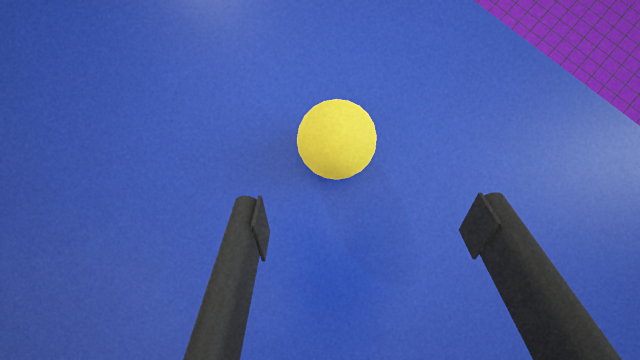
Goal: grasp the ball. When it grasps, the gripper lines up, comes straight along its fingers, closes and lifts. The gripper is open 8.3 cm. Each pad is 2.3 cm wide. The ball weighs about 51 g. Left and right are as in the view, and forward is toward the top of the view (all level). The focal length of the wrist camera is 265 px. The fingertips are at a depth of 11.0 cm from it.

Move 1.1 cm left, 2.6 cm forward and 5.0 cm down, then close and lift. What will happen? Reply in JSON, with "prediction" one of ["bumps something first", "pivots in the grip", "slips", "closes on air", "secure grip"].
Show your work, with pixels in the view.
Open fingertips: (267, 173) and (402, 171)
Their height above the table: 4.6 cm
Way in: clear.
Between the pads: nothing. They close 0.4 cm short of it.
Answer: {"prediction": "closes on air"}

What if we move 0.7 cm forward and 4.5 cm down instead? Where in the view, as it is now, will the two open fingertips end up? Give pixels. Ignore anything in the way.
(283, 202) and (424, 201)

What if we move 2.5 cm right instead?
(326, 214) and (528, 212)

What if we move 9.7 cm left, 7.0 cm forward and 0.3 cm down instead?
(65, 63) and (242, 59)

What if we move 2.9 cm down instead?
(278, 214) and (437, 213)
